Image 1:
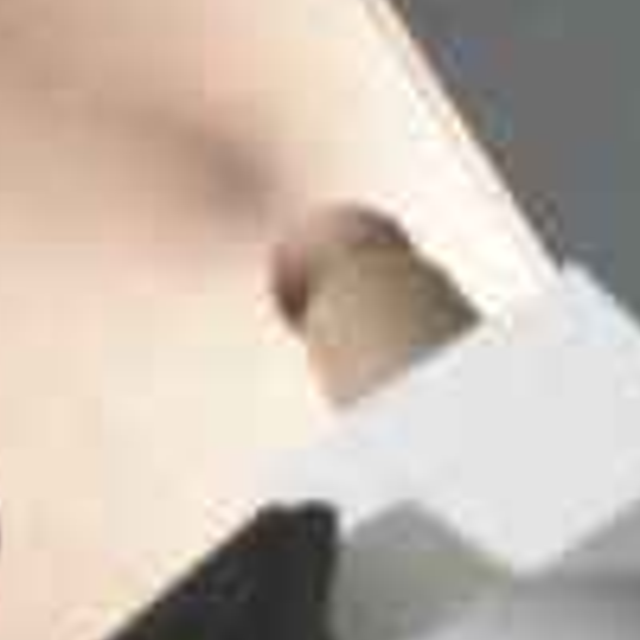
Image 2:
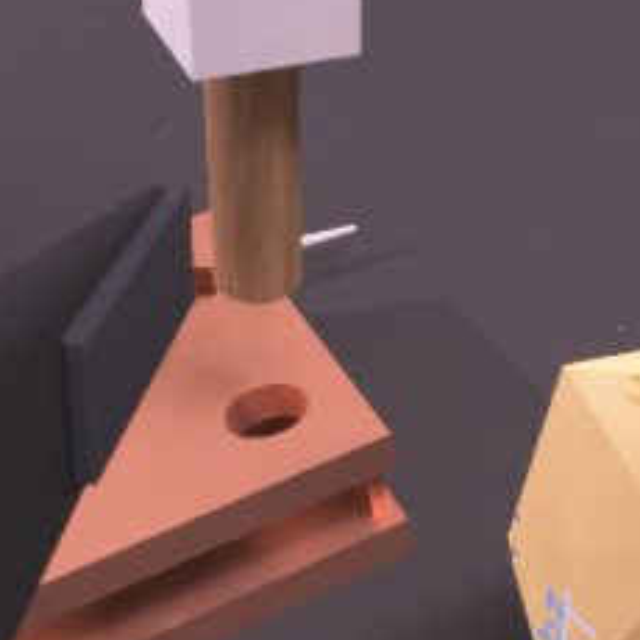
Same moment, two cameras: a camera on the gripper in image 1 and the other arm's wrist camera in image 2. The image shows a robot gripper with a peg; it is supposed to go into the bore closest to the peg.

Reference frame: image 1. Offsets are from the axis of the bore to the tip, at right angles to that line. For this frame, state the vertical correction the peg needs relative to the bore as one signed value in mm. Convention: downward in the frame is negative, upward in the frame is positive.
-2.4 mm
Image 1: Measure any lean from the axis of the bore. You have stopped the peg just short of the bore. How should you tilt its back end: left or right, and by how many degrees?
Left, 10°
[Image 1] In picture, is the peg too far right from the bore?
Yes
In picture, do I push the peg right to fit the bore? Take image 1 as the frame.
No
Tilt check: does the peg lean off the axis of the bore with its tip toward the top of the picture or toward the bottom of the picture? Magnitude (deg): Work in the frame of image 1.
0 deg
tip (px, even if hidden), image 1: (385, 327)
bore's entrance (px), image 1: (346, 278)
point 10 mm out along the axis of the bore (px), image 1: (346, 307)
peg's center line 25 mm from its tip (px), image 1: (448, 417)
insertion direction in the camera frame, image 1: [-0.11, -0.33, 0.94]
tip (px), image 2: (258, 283)
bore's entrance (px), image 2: (266, 410)
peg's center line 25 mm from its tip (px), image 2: (254, 152)
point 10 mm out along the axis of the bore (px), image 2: (254, 364)
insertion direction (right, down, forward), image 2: [0.12, 0.87, 0.47]
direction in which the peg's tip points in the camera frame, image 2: [-0.06, 0.87, 0.49]
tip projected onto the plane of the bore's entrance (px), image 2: (287, 400)
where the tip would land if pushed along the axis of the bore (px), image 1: (382, 253)
